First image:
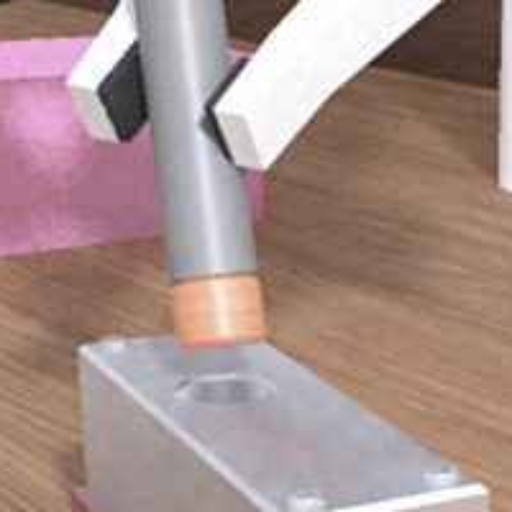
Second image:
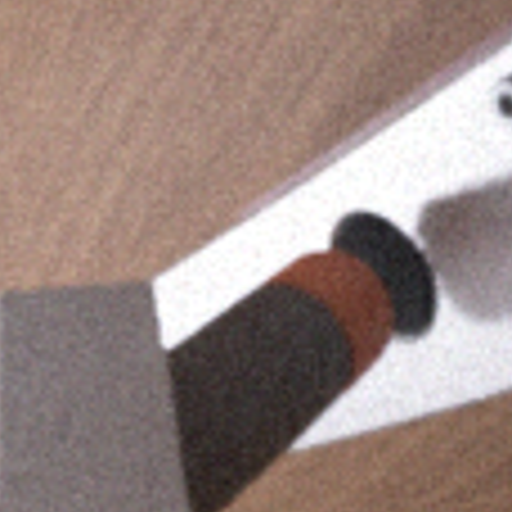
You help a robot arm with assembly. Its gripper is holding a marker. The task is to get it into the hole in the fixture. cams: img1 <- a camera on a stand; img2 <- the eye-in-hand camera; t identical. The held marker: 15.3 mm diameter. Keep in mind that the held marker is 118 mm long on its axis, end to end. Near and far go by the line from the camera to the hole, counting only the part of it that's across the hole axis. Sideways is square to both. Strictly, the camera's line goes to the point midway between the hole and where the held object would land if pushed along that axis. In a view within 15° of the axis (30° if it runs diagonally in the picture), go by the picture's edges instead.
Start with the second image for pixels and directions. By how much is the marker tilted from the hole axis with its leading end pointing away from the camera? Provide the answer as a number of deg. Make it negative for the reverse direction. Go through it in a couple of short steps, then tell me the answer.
If it were straight, the marker would be seen about 56° from end-on
It's seen about 35° from end-on
Its back end leans 56 - 35 = 21° nearer to the camera, so its leading end points further from the camera
Answer: 21
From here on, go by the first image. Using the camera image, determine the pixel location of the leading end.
(222, 346)
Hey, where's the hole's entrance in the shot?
(223, 388)
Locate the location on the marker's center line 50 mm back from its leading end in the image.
(186, 63)
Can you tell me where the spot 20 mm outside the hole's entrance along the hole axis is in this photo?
(219, 278)
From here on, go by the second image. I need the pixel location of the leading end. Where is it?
(335, 309)
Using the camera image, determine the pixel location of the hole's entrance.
(381, 277)
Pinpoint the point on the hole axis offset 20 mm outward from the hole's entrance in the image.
(256, 361)
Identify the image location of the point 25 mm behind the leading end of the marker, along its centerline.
(220, 406)
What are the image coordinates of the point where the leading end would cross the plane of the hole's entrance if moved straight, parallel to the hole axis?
(381, 277)
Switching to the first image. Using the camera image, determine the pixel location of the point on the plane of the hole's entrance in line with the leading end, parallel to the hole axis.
(224, 388)
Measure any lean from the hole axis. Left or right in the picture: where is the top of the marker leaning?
Left
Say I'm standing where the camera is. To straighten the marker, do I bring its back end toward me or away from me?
Toward
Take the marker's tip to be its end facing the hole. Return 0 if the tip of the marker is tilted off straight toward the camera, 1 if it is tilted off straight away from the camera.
0
